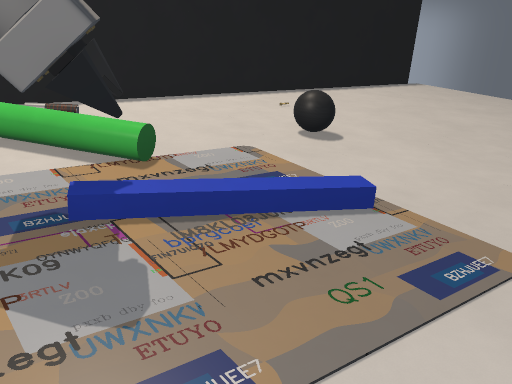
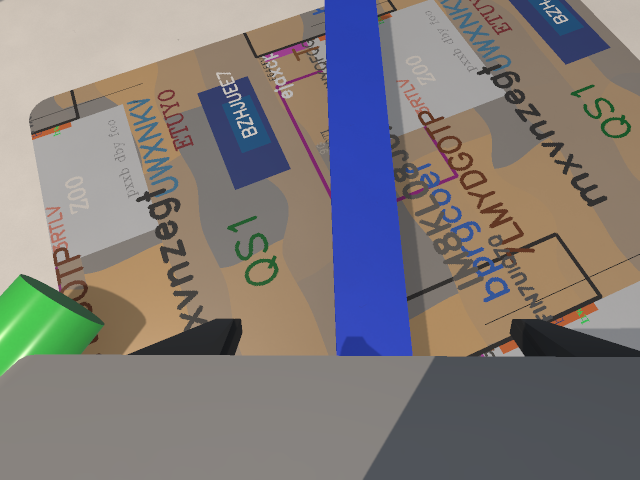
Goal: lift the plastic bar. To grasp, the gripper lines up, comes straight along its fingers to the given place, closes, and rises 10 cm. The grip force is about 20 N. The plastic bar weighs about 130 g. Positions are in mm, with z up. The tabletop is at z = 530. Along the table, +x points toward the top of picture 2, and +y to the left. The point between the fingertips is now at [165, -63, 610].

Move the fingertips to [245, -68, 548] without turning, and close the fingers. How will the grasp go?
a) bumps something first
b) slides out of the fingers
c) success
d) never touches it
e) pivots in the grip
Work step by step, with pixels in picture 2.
Open fingertips: [292, 178] and [438, 176]
Their height above the table: 18 mm
Way in: clear.
The fingers overlap it by 4 mm from their tips.
Width at the pads: 29 mm
Once gripped, the pads press on it head-on.
Weight: about 130 g
Center of mass: [360, 182]
The pads can hold that.
Answer: c
